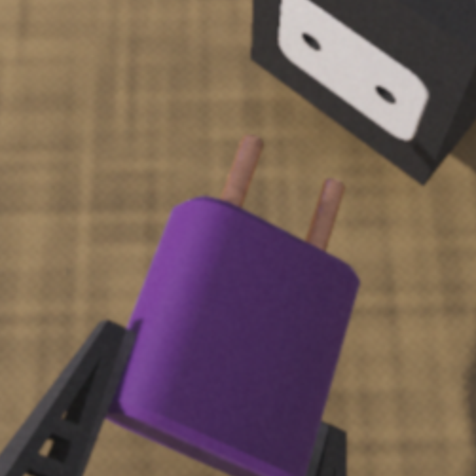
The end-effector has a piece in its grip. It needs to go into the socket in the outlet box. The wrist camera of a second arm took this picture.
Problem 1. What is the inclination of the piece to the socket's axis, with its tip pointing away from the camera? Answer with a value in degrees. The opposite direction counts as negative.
6
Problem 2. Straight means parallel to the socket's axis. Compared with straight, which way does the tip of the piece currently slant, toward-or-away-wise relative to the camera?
Away from the camera
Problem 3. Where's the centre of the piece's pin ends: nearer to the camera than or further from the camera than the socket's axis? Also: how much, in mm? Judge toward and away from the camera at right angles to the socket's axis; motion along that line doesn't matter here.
3 mm nearer
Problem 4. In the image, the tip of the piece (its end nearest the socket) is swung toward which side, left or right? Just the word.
left
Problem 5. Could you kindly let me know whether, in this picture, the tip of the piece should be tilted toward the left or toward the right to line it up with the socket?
The tip should be tilted toward the right.
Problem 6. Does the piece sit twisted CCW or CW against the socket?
It sits twisted 26° CW.
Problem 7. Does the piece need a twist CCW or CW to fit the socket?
It needs a 26° twist CCW.
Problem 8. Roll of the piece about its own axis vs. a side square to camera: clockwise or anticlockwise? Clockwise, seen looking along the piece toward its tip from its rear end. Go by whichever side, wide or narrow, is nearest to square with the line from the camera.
clockwise
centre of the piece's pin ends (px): (295, 160)
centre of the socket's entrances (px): (348, 68)
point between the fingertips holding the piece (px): (226, 377)
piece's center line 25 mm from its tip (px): (255, 280)
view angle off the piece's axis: 67°
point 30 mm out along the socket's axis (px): (256, 173)
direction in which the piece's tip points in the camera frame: [0.32, -0.81, 0.49]
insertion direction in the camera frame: [0.64, -0.67, 0.39]
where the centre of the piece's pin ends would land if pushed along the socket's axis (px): (367, 76)
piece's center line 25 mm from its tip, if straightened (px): (212, 257)
